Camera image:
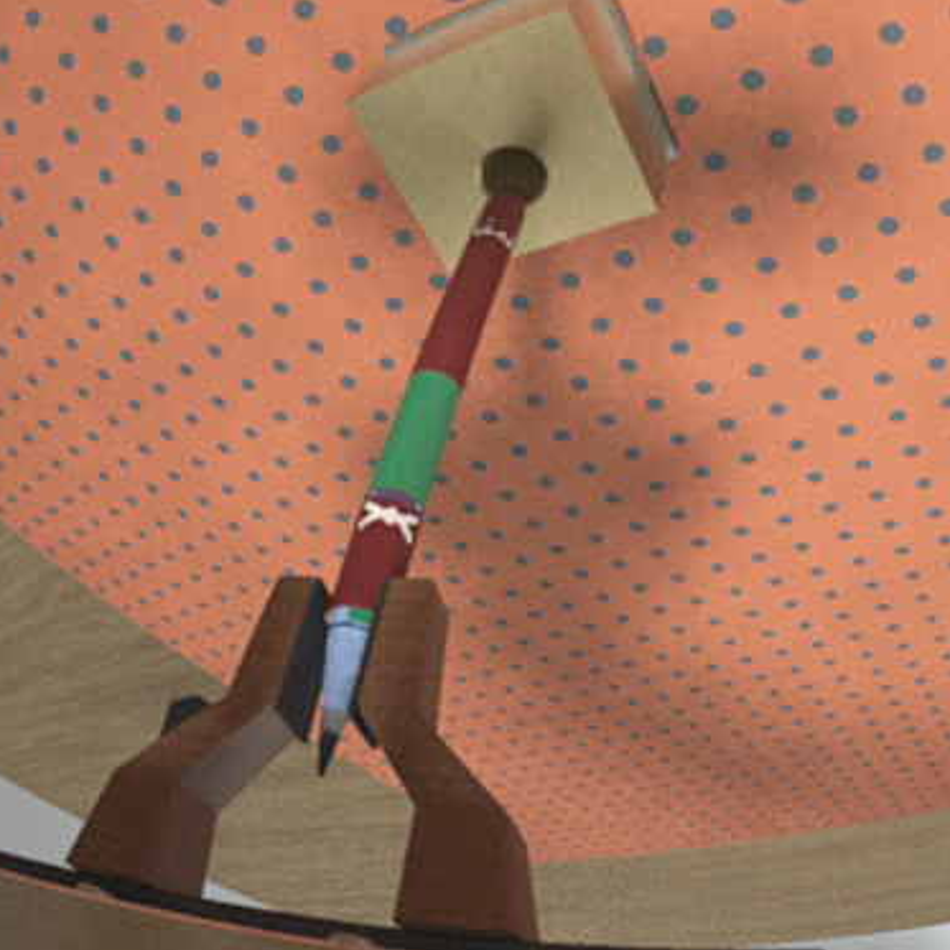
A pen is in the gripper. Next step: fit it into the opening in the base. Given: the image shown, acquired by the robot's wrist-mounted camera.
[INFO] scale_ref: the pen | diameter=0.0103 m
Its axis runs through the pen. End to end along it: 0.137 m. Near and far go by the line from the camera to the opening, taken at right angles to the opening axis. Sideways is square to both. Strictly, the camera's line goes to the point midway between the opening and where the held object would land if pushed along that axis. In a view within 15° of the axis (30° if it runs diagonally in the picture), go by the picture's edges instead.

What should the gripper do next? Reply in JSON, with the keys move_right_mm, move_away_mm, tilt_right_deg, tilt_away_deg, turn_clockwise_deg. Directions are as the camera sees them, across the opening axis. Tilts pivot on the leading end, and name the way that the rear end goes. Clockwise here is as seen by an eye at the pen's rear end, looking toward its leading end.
{"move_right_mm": -1.6, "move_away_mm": -1.1, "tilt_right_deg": 0, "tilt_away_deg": 0, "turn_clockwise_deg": 0}

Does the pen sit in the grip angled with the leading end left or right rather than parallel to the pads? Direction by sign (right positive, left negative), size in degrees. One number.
0
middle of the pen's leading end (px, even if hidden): (505, 209)
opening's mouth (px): (512, 177)
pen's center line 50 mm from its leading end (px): (451, 342)
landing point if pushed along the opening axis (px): (516, 183)
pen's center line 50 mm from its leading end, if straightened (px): (452, 342)
